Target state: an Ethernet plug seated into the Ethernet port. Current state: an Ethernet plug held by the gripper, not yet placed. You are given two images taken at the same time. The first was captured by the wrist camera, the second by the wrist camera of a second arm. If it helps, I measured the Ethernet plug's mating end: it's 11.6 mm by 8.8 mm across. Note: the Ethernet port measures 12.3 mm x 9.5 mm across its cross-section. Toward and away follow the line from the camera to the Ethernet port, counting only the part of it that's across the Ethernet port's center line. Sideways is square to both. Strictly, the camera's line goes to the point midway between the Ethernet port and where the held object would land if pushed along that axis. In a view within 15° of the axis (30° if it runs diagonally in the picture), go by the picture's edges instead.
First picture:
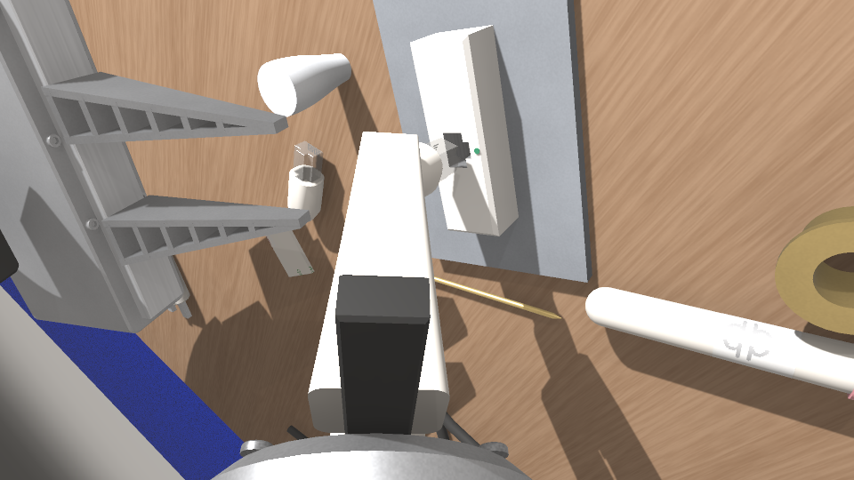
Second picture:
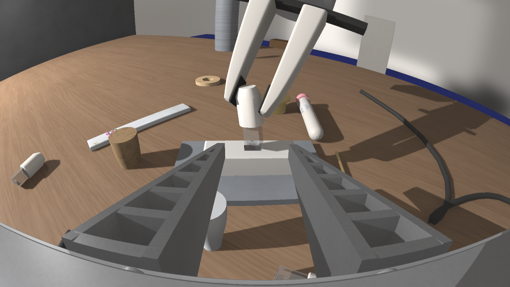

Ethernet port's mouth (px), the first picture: [455, 150]
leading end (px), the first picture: [444, 157]
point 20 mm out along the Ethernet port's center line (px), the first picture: [421, 173]
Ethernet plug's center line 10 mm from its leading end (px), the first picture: [429, 164]
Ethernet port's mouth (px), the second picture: [252, 147]
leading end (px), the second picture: [254, 143]
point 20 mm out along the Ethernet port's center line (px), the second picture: [253, 123]
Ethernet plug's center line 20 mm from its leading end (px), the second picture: [250, 117]
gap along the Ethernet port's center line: 4.7 mm
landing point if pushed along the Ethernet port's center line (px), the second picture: [253, 148]
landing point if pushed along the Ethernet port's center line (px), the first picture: [451, 152]

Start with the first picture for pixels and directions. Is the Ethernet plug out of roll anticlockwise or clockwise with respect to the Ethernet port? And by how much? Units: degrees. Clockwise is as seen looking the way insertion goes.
clockwise, 26°

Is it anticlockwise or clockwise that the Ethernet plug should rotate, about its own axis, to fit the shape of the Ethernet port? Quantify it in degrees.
anticlockwise, 26°

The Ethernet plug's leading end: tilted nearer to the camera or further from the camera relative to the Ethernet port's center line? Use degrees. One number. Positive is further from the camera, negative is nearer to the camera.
9

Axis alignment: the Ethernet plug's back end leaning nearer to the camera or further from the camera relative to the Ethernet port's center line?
nearer

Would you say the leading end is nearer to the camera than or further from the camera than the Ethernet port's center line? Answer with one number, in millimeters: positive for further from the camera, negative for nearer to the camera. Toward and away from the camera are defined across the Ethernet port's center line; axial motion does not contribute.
1.6

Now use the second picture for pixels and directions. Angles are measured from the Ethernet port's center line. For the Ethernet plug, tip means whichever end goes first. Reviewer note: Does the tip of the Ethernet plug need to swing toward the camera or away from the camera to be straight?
The tip needs to swing 5° away from the camera.

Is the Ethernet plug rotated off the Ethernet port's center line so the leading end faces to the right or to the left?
right

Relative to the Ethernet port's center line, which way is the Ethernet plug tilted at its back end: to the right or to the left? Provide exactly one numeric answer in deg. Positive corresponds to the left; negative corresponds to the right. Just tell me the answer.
9
